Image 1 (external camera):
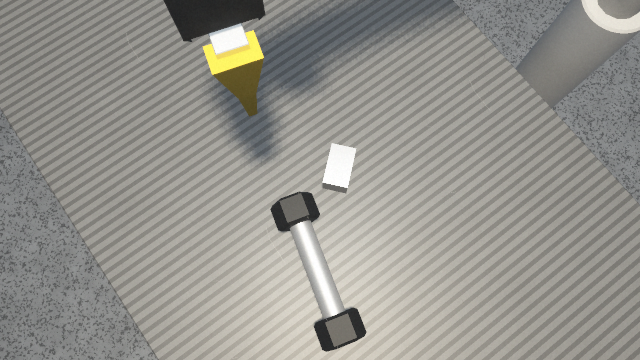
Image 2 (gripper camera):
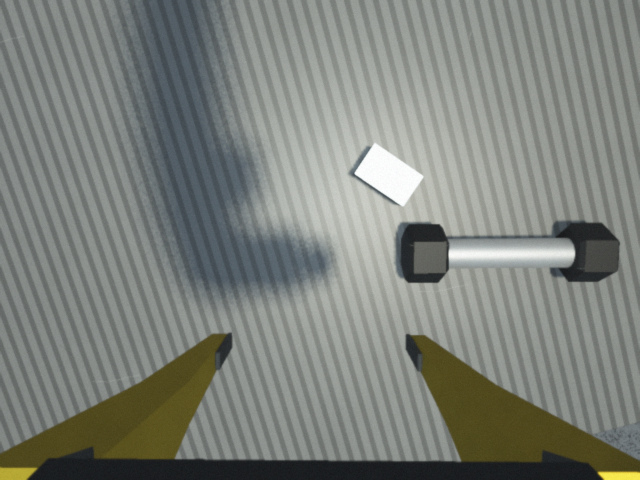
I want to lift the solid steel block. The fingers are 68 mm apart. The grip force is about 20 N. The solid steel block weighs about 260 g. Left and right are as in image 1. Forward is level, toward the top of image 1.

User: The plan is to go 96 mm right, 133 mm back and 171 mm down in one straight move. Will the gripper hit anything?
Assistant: No
